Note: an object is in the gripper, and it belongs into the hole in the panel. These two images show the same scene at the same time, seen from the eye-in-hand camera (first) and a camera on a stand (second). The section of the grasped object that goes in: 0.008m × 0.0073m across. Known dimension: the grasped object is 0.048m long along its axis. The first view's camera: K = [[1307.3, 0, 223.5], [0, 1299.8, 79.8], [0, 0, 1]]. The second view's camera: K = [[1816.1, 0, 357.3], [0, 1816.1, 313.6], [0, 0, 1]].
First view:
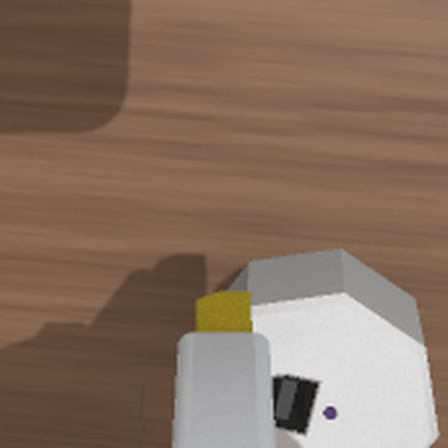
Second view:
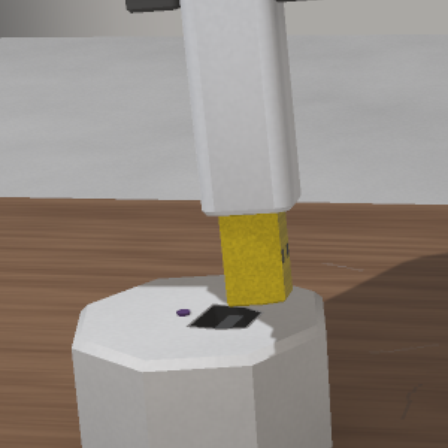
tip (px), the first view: (223, 316)
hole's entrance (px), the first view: (285, 402)
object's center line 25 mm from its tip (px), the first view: (223, 424)
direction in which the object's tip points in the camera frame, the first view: [0.00, -0.35, 0.94]
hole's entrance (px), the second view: (227, 317)
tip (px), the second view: (261, 298)
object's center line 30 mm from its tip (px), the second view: (238, 65)
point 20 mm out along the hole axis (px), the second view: (217, 181)
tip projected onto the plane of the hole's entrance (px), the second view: (266, 367)
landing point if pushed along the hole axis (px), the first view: (227, 288)
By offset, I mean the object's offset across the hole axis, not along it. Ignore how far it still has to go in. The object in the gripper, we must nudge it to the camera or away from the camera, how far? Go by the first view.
Away from the camera, 17.6 mm.
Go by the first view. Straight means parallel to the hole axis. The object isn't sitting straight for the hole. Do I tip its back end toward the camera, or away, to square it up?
Toward
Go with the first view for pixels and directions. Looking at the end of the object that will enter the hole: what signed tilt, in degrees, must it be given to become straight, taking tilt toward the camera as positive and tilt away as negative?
-6°
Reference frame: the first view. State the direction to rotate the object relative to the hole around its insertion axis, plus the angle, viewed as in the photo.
clockwise, 12°
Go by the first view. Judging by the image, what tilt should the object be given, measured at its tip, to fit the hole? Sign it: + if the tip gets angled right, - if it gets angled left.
3°
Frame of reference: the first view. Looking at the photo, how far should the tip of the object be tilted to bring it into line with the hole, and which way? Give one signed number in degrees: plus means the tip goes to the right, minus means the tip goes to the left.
3°
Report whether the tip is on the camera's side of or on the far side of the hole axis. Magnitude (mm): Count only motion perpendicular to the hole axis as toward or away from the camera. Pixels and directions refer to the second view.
camera's side, 19.5 mm
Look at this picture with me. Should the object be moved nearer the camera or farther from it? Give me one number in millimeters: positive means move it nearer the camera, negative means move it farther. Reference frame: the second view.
-19.5 mm
